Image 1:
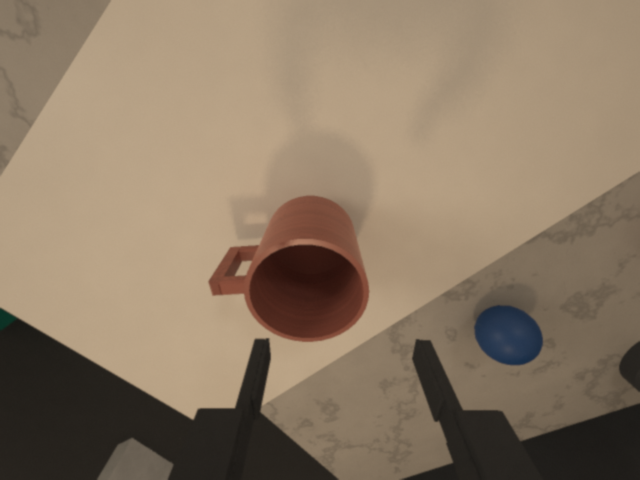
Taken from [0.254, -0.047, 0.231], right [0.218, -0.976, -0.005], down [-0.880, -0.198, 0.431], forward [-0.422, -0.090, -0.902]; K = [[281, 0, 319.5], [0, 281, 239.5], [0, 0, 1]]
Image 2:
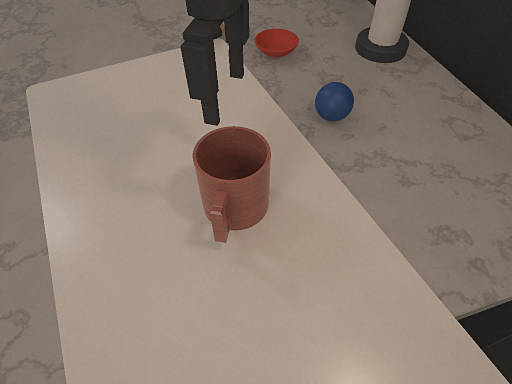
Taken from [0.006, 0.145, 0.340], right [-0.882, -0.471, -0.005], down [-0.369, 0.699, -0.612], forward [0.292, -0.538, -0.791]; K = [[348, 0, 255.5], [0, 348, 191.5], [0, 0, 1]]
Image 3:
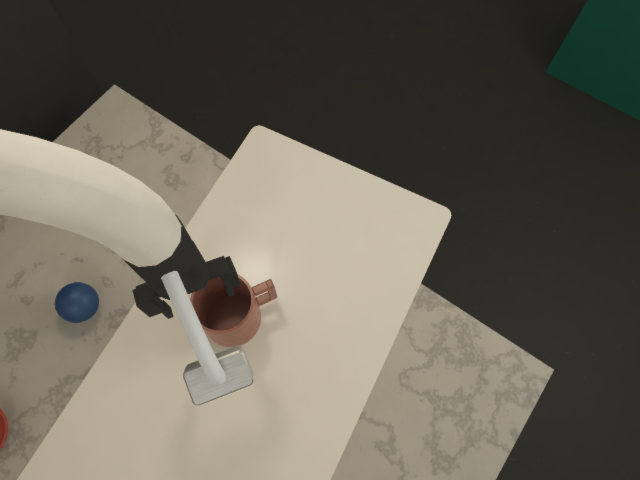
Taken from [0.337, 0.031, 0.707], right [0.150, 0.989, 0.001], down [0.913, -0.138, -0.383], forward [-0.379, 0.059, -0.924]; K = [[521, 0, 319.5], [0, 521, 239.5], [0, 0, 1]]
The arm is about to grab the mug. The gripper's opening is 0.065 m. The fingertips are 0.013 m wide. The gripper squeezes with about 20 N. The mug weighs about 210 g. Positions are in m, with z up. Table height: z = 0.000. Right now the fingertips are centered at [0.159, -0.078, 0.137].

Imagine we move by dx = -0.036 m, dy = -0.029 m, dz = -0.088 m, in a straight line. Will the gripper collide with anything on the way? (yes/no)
yes

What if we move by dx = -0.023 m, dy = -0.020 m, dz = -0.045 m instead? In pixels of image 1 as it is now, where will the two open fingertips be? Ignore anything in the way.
[306, 324] and [408, 325]

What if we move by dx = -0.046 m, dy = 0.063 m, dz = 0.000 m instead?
[134, 393] and [263, 394]

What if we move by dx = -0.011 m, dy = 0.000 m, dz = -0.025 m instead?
[274, 326] and [392, 327]

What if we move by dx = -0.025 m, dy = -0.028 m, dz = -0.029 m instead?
[319, 346] and [429, 347]
